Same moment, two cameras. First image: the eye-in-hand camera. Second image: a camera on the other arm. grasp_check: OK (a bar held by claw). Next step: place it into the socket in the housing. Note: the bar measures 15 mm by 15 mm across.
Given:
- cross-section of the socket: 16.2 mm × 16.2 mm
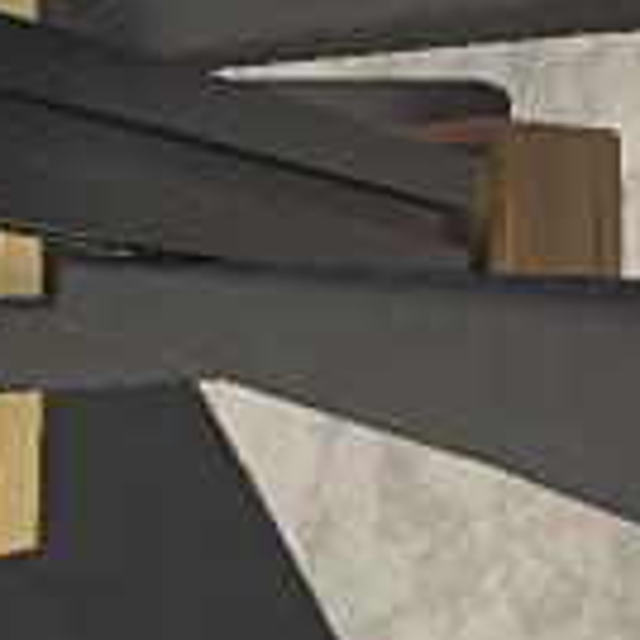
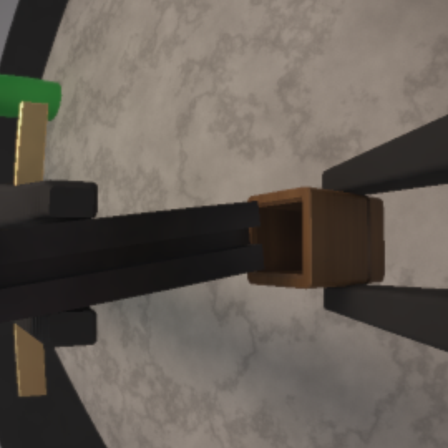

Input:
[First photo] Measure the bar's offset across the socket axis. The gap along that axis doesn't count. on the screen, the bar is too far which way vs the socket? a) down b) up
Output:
a

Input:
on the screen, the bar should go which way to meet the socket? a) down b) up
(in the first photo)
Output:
b

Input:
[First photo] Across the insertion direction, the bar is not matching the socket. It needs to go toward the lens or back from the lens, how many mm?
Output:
Back from the lens, 3.8 mm.

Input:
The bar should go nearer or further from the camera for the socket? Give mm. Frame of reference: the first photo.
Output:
Further, 3.8 mm.

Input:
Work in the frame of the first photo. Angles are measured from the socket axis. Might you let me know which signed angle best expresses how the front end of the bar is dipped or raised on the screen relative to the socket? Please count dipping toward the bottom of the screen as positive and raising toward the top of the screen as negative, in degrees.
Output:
+8°
